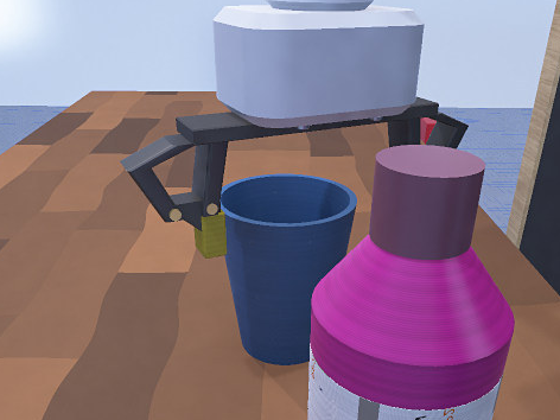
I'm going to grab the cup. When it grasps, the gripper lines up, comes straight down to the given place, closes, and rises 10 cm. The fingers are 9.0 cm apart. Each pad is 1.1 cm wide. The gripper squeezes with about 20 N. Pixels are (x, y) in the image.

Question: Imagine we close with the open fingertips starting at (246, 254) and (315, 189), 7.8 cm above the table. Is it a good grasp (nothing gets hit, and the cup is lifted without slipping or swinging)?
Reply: Yes
